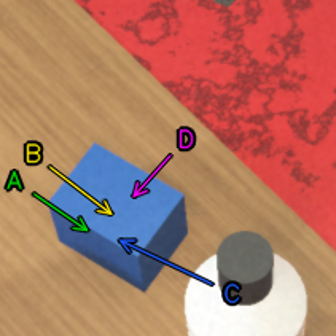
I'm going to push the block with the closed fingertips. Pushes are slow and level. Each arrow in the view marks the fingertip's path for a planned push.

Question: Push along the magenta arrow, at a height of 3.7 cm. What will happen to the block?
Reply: It slides along with almost no turn.
